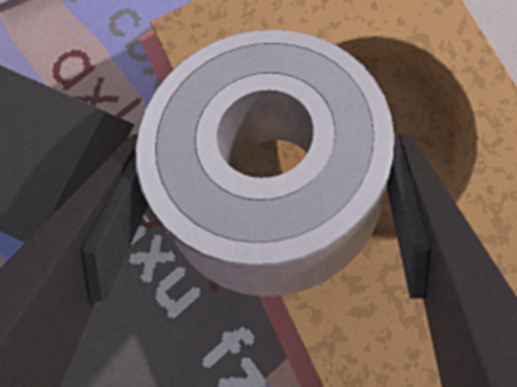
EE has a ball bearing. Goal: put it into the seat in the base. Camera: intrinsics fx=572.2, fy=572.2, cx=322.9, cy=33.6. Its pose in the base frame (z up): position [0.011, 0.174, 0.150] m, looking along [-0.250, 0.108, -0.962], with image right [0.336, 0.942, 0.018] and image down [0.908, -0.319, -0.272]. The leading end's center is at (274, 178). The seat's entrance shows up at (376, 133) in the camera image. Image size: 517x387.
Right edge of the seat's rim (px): (476, 134)
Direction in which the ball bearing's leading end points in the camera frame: [0.01, 0.59, 0.81]
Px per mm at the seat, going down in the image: 4.7

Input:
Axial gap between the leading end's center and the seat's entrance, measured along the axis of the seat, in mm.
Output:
Can't tell exactly from nearly end-on: about 0 to 12 mm. A look from the side would settle it.
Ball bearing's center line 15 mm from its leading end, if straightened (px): (269, 175)
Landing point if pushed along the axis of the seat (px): (277, 179)

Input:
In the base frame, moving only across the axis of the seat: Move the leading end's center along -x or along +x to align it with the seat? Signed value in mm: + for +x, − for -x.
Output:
-1.9

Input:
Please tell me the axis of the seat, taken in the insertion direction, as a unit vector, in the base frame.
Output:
[0.00, 0.00, -1.00]

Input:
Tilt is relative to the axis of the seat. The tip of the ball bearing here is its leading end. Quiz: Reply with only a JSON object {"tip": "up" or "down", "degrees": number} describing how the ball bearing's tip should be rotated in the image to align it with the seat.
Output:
{"tip": "up", "degrees": 20}

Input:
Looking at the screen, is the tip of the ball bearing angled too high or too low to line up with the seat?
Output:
Too low

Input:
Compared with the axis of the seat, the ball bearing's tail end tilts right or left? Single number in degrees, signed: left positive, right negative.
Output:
+1

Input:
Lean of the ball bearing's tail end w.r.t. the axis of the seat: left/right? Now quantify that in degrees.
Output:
1° left

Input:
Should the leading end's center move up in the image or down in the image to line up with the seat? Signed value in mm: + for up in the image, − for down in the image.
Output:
+9.6

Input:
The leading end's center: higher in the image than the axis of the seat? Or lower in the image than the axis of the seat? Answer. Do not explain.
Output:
Lower

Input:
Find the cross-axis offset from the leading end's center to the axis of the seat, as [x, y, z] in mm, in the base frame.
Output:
[-1.9, 23.1, 0.0]

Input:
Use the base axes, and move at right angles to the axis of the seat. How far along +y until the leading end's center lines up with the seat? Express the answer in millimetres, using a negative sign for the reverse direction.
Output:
+23.1
